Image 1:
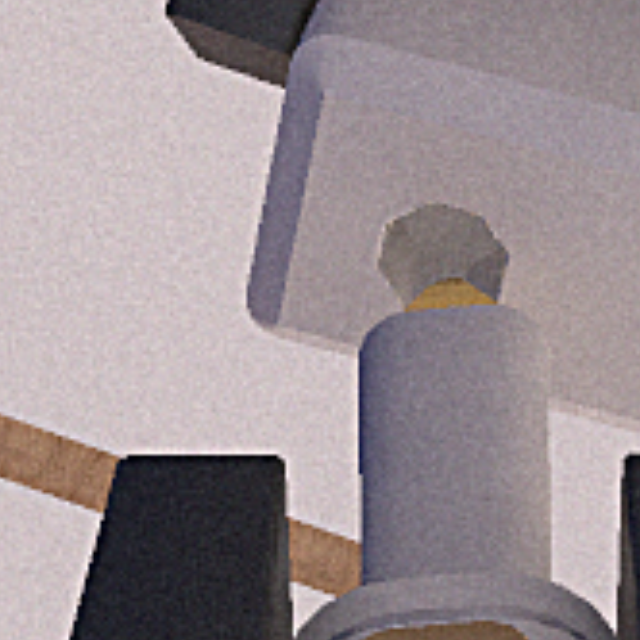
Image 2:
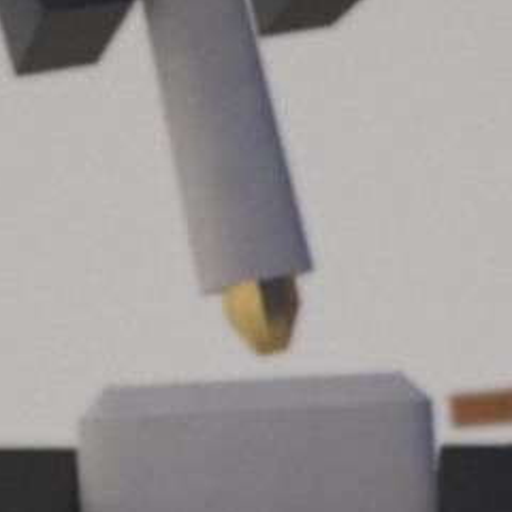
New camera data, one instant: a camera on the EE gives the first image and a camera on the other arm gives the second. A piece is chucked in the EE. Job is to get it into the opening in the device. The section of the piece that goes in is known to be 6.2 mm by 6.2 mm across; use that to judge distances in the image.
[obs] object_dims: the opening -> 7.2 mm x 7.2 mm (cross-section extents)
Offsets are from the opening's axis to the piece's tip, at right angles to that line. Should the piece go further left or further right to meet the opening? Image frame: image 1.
left

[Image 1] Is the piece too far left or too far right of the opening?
right

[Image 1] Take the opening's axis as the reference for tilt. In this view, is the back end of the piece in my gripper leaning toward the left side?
No
